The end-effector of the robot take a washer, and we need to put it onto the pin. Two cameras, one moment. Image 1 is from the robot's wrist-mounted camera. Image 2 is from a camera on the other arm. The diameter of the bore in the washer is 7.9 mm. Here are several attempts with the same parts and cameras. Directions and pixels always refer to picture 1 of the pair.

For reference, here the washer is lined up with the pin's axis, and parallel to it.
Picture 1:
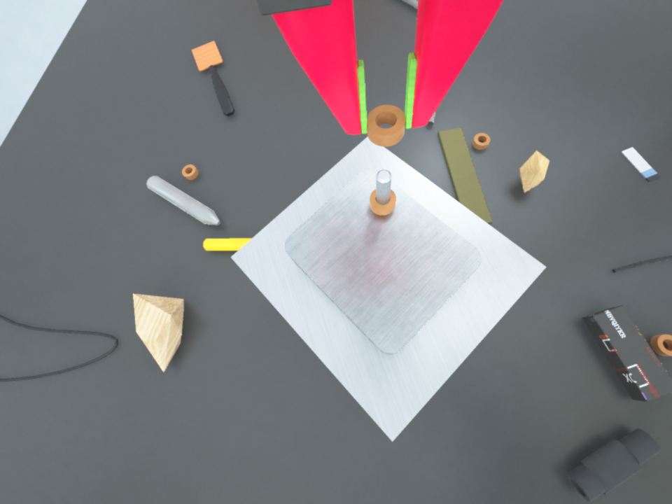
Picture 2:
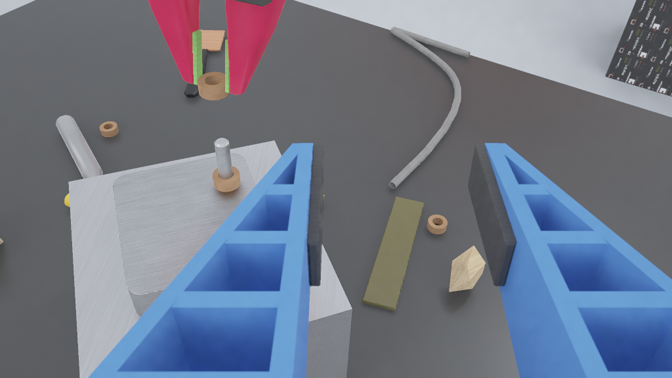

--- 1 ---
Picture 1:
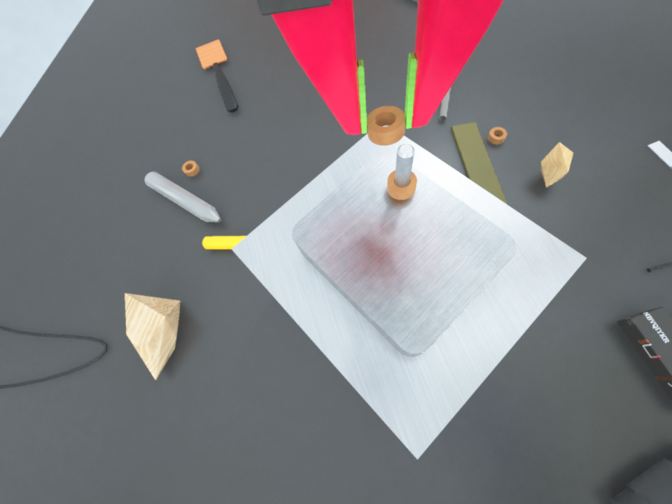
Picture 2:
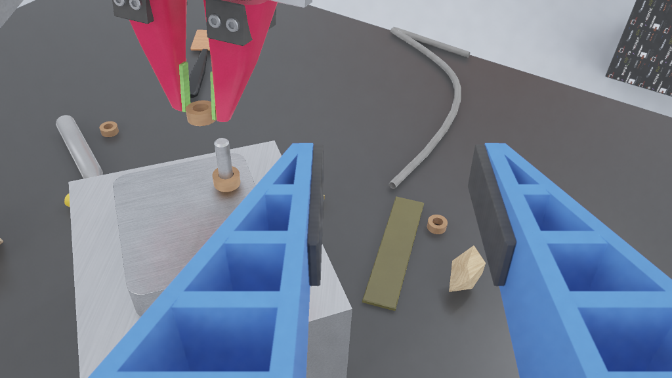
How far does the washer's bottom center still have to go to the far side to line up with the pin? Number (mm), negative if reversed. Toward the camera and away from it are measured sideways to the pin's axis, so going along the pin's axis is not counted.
2.3

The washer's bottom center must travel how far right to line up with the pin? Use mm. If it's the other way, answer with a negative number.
8.4

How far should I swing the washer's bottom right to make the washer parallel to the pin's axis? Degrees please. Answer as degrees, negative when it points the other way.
-5

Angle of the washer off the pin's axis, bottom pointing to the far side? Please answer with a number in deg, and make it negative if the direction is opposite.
-5
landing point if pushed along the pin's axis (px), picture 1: [385, 153]
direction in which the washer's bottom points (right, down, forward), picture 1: [0.18, 0.47, 0.86]

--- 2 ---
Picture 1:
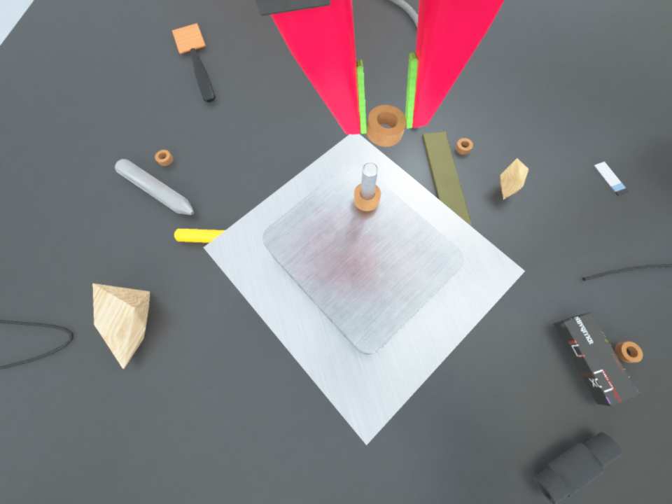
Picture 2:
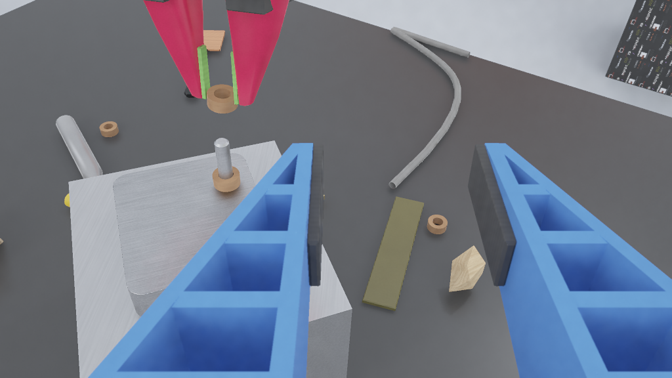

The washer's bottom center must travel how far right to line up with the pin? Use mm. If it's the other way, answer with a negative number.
-3.7

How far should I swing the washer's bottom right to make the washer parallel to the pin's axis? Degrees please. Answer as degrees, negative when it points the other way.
6

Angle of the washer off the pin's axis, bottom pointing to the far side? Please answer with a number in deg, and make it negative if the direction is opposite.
-1
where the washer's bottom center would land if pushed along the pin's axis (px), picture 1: [378, 168]
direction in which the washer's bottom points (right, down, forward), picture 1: [-0.08, 0.36, 0.93]

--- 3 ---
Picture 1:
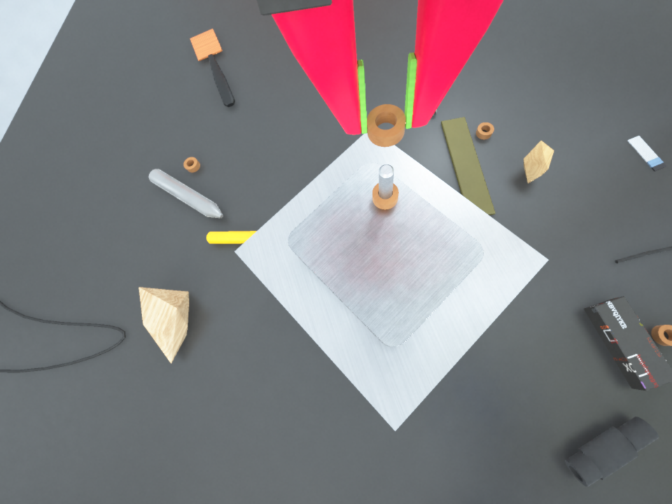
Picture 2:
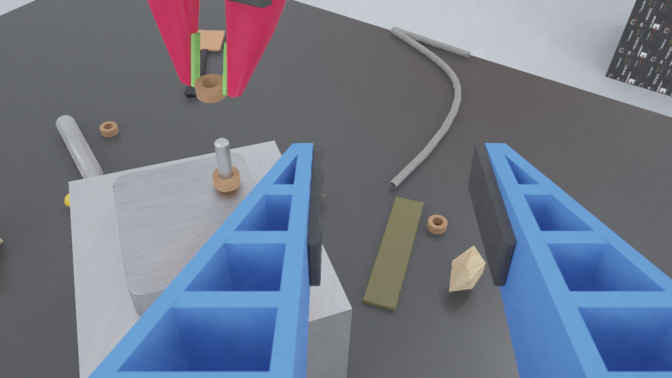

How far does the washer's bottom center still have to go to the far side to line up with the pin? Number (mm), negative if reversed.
0.9

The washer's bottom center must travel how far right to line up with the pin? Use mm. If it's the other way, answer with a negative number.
0.9

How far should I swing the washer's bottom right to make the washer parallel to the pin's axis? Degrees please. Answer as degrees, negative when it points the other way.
0

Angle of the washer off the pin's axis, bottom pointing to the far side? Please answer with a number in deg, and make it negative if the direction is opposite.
3
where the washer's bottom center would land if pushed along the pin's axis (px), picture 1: [384, 171]
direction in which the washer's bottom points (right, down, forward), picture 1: [0.13, 0.27, 0.95]
